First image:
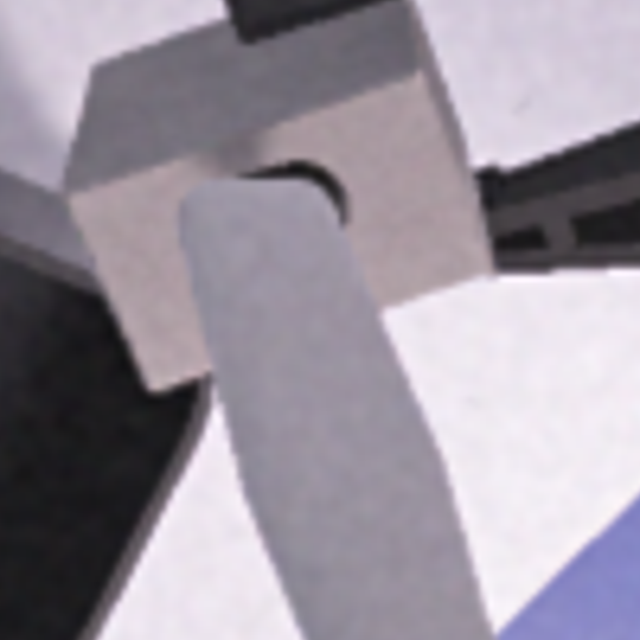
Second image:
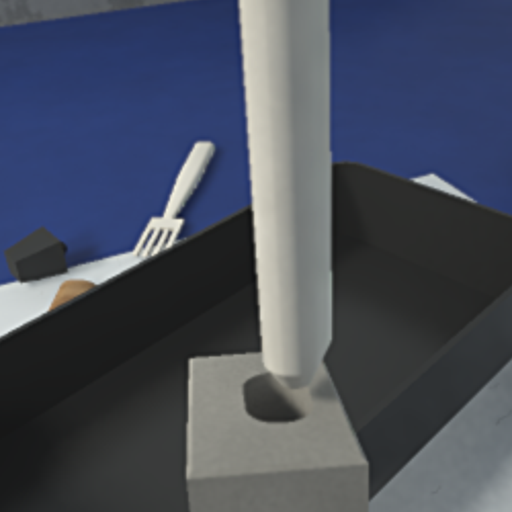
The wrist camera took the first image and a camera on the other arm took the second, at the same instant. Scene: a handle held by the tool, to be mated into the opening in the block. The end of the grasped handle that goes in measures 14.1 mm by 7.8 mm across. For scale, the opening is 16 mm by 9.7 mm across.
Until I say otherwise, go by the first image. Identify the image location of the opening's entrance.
[265, 220]

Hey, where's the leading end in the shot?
[250, 203]

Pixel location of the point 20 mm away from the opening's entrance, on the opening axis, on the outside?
[263, 316]

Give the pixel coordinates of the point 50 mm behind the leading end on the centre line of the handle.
[341, 468]

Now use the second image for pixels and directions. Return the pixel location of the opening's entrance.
[276, 395]

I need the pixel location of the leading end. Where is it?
[299, 372]

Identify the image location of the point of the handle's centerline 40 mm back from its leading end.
[288, 85]

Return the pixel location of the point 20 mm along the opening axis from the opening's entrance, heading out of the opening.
[270, 264]

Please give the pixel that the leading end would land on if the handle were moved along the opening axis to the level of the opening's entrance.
[299, 393]

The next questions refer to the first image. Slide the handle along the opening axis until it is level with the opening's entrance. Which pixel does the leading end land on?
[251, 188]

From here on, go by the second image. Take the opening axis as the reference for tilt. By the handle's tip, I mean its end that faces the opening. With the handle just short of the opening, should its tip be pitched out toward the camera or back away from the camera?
Out toward the camera

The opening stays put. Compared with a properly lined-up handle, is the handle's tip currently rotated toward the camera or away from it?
The tip is rotated 8° away from the camera.

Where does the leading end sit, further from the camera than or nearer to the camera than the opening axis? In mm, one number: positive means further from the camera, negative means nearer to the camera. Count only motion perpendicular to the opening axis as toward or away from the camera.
0.4

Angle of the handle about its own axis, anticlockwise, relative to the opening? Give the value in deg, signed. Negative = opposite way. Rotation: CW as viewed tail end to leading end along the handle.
-25
